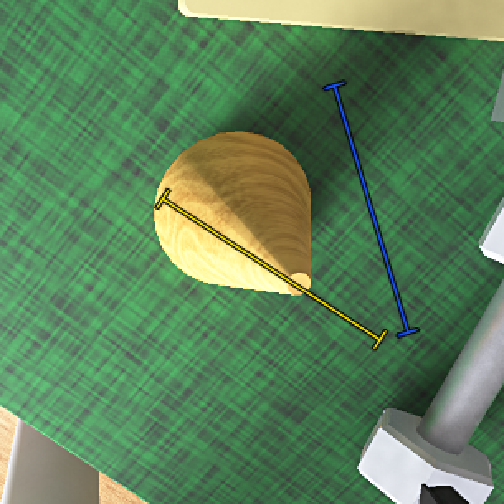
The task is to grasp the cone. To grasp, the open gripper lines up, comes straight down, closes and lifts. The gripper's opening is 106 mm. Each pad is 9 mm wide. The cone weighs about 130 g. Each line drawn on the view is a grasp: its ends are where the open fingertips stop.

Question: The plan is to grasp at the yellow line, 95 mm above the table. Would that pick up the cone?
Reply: Yes.
